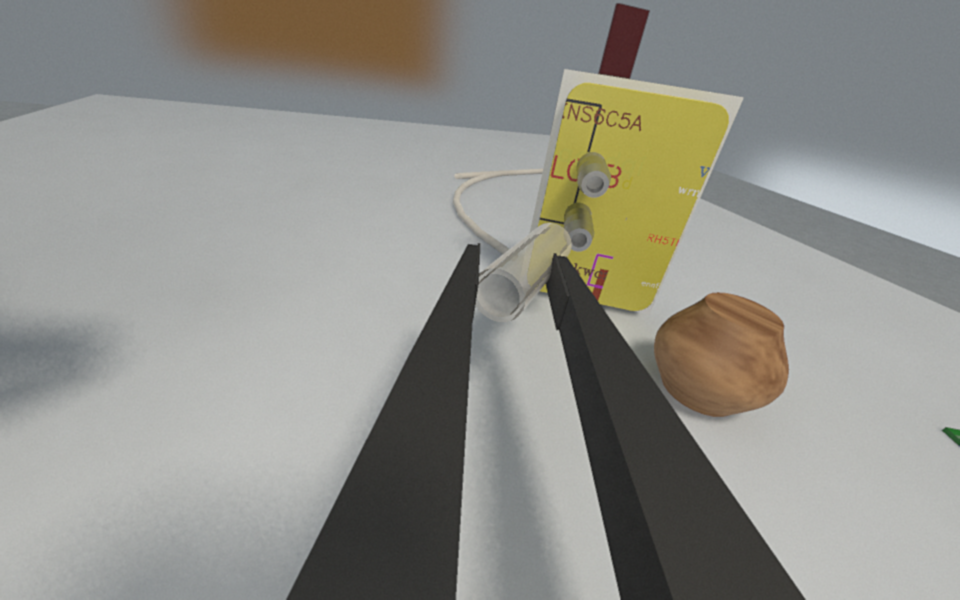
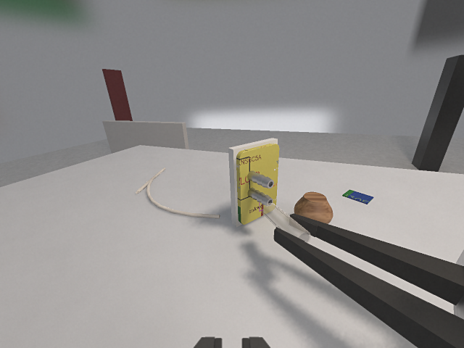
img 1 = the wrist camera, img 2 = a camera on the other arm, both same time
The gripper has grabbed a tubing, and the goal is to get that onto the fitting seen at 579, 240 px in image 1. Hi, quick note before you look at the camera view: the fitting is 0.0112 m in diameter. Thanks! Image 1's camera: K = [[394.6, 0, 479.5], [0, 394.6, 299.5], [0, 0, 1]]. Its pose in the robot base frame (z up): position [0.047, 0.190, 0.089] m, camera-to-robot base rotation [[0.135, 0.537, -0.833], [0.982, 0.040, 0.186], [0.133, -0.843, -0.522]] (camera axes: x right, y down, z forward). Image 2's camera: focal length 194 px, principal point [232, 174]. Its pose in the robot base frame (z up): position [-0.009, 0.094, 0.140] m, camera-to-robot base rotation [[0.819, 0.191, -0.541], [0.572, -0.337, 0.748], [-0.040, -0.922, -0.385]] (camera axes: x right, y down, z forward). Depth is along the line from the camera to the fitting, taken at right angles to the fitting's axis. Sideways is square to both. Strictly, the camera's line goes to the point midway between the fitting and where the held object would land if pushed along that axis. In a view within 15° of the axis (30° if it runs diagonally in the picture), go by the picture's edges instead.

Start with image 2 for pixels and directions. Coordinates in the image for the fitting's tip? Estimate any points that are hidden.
[270, 202]
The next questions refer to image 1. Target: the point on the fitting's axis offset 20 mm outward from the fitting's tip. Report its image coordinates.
[580, 263]
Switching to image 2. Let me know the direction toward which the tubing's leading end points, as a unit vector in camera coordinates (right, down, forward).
[-0.36, -0.31, 0.88]
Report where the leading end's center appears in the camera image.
[269, 209]
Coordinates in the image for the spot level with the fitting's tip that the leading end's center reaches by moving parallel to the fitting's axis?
[262, 205]
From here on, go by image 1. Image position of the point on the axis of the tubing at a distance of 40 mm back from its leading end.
[507, 286]
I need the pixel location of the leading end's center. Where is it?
[550, 243]
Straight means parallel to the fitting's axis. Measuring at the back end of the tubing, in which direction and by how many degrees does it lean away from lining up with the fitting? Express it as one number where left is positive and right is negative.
+14°
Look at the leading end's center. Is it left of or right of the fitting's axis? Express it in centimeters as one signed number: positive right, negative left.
-1.0
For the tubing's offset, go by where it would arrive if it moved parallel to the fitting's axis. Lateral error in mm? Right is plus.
-10 mm
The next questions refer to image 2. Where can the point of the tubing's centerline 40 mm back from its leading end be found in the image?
[297, 234]
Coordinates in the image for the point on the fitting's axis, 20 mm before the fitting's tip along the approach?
[286, 211]
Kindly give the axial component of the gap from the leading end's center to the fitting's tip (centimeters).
0.8 cm
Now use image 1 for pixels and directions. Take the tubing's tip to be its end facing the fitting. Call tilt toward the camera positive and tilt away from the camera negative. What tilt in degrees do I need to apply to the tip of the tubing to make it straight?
+5°
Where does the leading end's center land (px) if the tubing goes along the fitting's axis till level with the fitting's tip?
[551, 235]
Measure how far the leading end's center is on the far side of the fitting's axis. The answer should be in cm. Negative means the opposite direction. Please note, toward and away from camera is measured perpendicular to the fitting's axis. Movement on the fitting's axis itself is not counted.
-0.2
